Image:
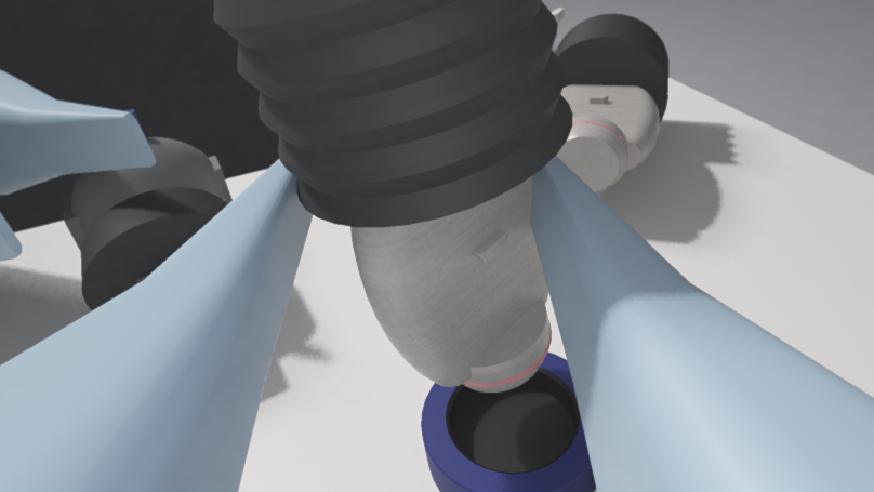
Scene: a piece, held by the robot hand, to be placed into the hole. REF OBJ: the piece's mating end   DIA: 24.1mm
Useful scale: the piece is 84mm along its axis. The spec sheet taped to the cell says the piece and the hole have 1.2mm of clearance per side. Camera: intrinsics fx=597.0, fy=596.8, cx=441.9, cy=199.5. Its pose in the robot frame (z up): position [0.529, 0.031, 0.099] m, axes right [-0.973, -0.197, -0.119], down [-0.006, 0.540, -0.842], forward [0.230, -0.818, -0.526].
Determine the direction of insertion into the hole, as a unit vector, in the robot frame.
[0.00, 0.00, -1.00]
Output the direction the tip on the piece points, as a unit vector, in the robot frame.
[-0.14, -0.04, -0.99]
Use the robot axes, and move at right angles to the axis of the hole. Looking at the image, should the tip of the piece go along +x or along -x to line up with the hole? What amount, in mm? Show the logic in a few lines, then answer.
Move right ≈ 1.8 mm, along [-0.98, -0.19, 0.00]
Move farther from the camera ≈ -5.8 mm, along [0.19, -0.98, 0.00]
x: 1.8 × -0.98 + -5.8 × 0.19 = -2.9 mm
Answer: -x, 2.9 mm
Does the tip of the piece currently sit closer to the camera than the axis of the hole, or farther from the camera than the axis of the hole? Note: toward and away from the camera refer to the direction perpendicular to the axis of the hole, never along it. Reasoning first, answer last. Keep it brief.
Tip at [497, 353], hole at [511, 412]
Gap along the axis ≈ 11.6 mm
Pushed straight in, it lands at [501, 391]
Its miss has a component of 22.0 px farther from the camera
Scale that way ≈ 3.82 px/mm
Offset = 22.0 / 3.82 = 5.8 mm
Answer: farther
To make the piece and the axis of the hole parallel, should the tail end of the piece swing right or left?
right
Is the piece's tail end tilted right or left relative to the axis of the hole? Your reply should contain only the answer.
left
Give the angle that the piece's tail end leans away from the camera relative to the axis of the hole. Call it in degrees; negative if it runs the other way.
-1
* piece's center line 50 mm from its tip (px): [432, 148]
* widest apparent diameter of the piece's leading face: 94 px
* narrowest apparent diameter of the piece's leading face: 70 px
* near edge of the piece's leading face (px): [500, 391]
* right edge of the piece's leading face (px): [543, 345]
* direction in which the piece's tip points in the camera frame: [0.26, 0.81, 0.52]
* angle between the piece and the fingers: 90 degrees
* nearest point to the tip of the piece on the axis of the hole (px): [508, 374]
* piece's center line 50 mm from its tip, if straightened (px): [476, 139]
